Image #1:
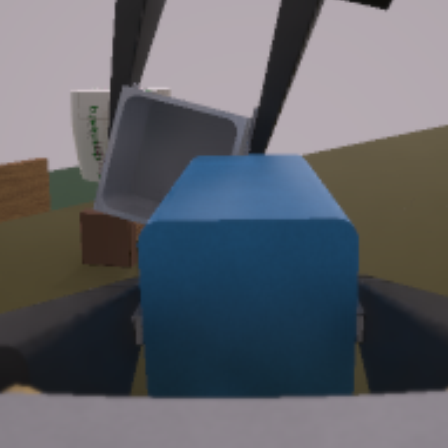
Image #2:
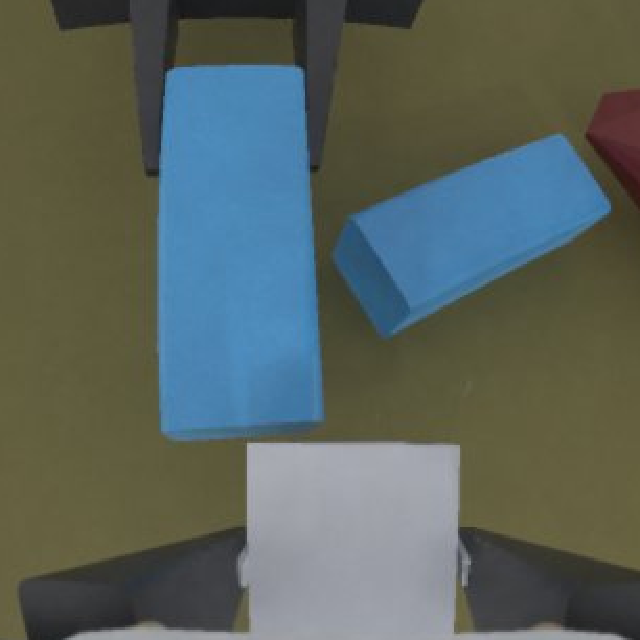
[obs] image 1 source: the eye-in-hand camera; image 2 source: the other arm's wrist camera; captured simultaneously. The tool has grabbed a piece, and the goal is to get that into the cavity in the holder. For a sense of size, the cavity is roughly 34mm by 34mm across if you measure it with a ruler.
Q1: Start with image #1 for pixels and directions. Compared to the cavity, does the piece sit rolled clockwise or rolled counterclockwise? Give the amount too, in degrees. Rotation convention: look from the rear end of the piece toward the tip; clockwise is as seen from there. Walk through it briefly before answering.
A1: Across its tip, its midline runs from (190,214) to (307,213)
Matched to the cavity, that would run from (191,199) to (305,228)
So it's rolled about 16° counterclockwise
Final answer: counterclockwise, 16 degrees
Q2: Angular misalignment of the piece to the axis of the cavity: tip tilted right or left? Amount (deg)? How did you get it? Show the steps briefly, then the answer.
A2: Tip at (248,214)
50 mm back along its center line: (249,261)
If it were straight, that would be at (232,245)
The difference has a component of 16.4 px right
At about 4.81 px/mm, that's 16.4 / 4.81 = 3.4 mm
Its rear end leans asin(3.4 / 50) = 4° that way, so its tip points left
Final answer: left, 4 degrees
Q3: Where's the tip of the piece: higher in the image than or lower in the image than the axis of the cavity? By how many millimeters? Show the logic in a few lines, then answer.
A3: Tip at (248,214), cavity at (167,164)
Gap along the axis ≈ 2.3 mm
Pushed straight in, it lands at (249,212)
Its miss has a component of 48.4 px toward the bottom of the picture
Scale that way ≈ 3.5 px/mm
Offset = 48.4 / 3.5 = 13.8 mm
Final answer: lower, 13.8 mm
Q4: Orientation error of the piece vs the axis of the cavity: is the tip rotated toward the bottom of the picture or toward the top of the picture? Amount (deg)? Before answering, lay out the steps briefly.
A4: Tip at (248,214)
50 mm back along its center line: (249,261)
If it were straight, that would be at (232,245)
The difference has a component of 16.8 px toward the bottom of the picture
At about 4.76 px/mm, that's 16.8 / 4.76 = 3.5 mm
Its rear end leans asin(3.5 / 50) = 4° that way, so its tip points toward the top of the picture
Final answer: up, 4 degrees
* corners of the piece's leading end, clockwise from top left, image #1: (188,155), (307,154), (307,269), (192,271)
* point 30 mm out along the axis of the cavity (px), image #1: (144,171)
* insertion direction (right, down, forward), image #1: [0.06, -0.12, 0.99]
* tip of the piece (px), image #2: (242,432)
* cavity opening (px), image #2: (357,443)
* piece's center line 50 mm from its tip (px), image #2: (233,224)
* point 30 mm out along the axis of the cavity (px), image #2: (359,299)
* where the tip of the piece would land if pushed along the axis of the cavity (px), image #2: (242,442)
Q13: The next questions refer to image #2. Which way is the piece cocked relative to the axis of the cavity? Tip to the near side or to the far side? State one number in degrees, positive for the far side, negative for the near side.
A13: -4
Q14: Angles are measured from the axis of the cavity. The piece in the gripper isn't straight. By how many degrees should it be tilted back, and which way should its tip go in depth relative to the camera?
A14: 4°, tip away from the camera
